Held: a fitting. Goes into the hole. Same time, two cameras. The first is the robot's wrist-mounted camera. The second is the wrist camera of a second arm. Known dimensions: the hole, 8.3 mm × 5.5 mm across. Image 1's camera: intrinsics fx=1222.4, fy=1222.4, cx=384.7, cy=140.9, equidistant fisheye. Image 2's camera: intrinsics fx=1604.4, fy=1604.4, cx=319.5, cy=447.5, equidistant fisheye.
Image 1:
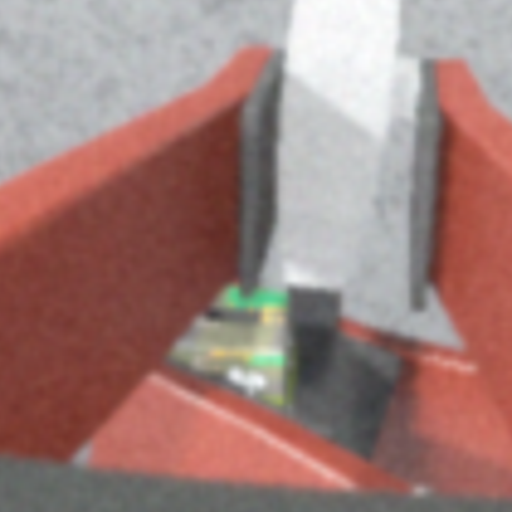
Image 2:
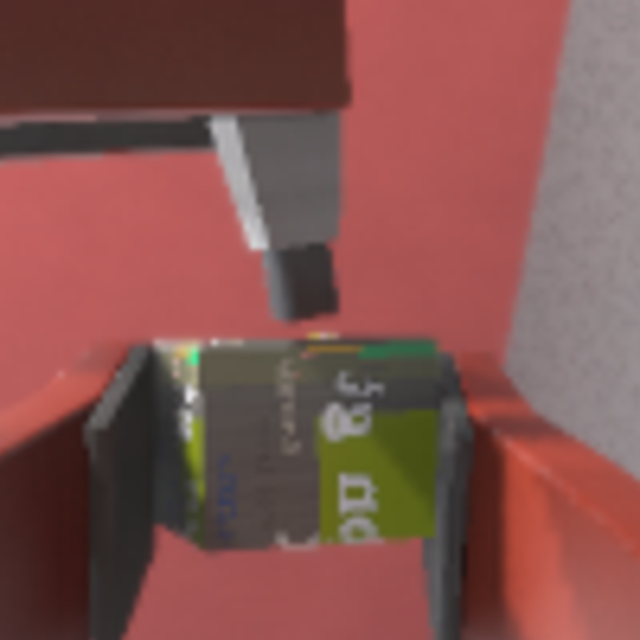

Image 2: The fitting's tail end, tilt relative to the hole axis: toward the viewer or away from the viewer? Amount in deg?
6 degrees toward

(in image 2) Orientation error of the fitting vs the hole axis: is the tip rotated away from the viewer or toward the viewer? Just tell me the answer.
away

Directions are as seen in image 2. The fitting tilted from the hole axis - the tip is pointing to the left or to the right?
right

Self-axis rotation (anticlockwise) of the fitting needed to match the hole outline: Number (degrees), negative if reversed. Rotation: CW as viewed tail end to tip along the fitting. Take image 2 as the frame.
+2

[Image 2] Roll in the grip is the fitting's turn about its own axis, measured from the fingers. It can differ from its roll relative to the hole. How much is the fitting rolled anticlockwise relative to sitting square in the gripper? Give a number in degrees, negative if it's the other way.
-3

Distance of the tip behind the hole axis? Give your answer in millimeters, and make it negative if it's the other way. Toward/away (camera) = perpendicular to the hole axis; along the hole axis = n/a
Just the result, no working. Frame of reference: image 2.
-11.9
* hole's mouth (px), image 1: (234, 315)
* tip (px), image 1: (312, 314)
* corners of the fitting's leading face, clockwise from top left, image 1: (288, 301), (340, 309), (337, 327), (283, 319)
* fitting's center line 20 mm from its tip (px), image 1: (327, 191)
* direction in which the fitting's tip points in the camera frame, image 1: [-0.13, 0.91, 0.40]
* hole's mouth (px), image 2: (298, 338)
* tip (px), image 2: (306, 316)
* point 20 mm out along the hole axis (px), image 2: (292, 133)
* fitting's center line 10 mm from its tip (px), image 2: (288, 205)
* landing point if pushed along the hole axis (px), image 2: (306, 338)
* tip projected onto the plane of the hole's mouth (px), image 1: (311, 327)

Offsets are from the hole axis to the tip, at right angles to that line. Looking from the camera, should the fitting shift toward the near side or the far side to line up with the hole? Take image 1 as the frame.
Far side

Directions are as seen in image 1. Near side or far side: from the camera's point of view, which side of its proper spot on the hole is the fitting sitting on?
Near side

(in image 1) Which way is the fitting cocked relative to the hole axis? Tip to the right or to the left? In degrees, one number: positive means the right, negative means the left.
-3

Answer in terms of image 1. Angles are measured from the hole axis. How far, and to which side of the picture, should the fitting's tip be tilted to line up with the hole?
3° to the right
